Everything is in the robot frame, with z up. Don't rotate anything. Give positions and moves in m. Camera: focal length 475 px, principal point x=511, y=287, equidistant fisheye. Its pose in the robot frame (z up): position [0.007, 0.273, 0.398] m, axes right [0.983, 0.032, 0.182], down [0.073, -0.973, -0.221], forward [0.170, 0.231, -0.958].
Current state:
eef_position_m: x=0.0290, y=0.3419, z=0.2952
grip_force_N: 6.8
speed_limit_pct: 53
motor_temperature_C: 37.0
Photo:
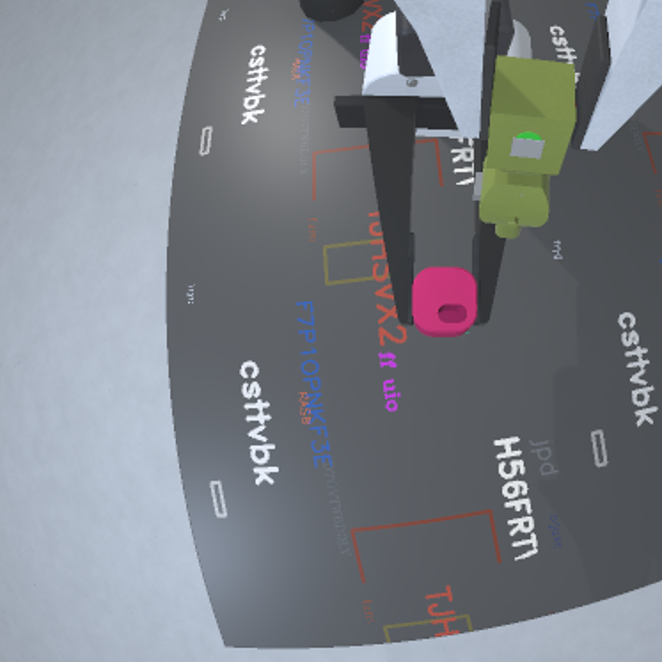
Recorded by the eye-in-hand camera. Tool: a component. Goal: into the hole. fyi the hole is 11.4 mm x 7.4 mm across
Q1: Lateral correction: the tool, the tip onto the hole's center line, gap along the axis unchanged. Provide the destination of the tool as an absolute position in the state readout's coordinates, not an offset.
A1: x=0.0097, y=0.3087, z=0.2944
